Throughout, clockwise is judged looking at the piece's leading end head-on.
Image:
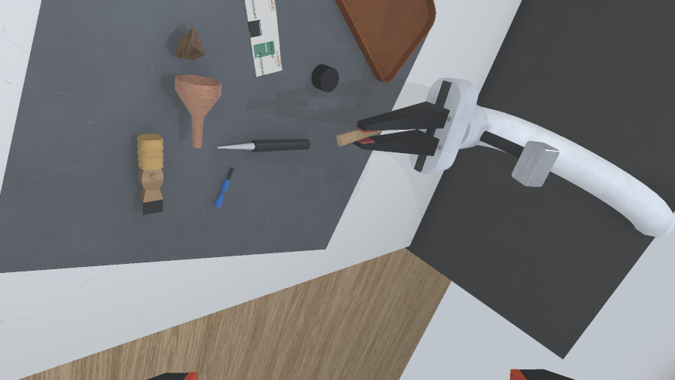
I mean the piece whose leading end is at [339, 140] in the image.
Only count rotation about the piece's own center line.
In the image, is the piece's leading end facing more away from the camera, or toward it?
toward
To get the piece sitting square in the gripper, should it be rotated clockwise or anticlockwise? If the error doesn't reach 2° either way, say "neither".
clockwise
